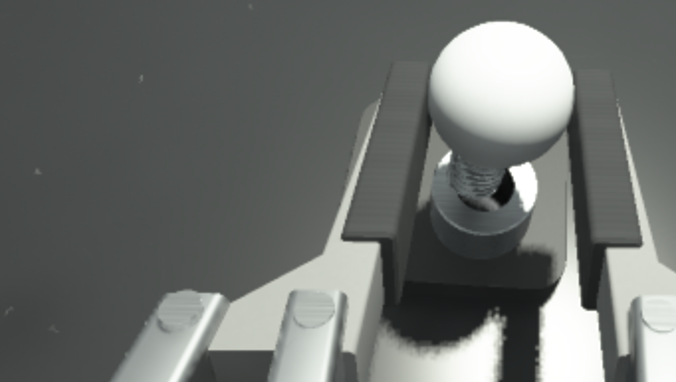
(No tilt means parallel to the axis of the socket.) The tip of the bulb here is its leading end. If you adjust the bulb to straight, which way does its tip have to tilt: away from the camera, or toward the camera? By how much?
Away from the camera, 5 degrees

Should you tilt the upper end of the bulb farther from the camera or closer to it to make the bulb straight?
closer

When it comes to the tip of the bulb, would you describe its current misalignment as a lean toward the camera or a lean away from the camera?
Toward

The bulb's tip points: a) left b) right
a

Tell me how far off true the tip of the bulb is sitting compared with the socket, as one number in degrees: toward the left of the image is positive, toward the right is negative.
7°

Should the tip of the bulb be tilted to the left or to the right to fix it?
The tip should be tilted to the right.

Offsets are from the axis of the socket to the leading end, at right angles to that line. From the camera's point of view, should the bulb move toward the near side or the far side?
Toward the far side.

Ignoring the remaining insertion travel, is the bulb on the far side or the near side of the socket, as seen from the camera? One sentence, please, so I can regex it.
It is on the near side.

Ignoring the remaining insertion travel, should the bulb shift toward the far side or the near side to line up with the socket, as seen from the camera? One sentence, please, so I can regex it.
It should shift toward the far side.

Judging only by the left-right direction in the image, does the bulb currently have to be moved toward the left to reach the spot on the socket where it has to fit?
No
